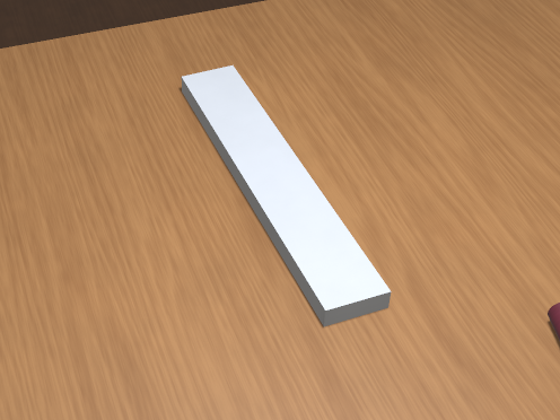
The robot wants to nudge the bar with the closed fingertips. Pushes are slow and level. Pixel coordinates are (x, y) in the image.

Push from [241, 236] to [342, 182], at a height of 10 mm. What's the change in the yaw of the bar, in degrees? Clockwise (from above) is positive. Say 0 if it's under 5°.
-33
